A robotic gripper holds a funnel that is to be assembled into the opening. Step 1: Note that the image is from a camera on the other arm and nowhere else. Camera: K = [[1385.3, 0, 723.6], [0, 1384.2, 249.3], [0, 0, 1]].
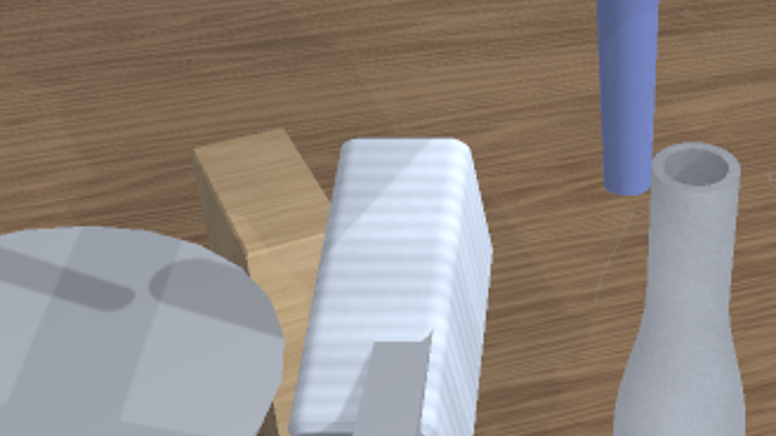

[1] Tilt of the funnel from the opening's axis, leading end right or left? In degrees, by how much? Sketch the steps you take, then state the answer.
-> Leading end at (627, 183)
20 mm back along its center line: (627, 59)
If it were straight, that would be at (630, 62)
The difference has a component of 3.6 px left
At about 7.37 px/mm, that's 3.6 / 7.37 = 0.5 mm
Its top leans asin(0.5 / 20) = 1° that way, so its leading end points right
=> 1° right
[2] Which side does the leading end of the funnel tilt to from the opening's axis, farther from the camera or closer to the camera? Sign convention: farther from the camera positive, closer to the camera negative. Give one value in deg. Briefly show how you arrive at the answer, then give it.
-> Leading end at (627, 183)
20 mm back along its center line: (627, 59)
If it were straight, that would be at (630, 62)
The difference has a component of 2.6 px farther from the camera
At about 3.71 px/mm, that's 2.6 / 3.71 = 0.7 mm
Its top leans asin(0.7 / 20) = 2° that way, so its leading end points closer to the camera
=> -2
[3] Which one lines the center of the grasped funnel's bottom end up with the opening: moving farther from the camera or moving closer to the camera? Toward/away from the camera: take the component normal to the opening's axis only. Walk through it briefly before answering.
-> Leading end at (627, 183), opening at (696, 167)
Gap along the axis ≈ 0.6 mm
Pushed straight in, it lands at (627, 186)
Its miss has a component of 22.7 px closer to the camera
Scale that way ≈ 3.88 px/mm
Offset = 22.7 / 3.88 = 5.9 mm
=> Farther
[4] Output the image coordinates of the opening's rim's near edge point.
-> (695, 185)
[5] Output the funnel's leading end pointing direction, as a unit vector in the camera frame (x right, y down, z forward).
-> [-0.04, 0.81, 0.58]
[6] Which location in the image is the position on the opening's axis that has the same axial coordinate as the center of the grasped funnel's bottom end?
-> (696, 163)
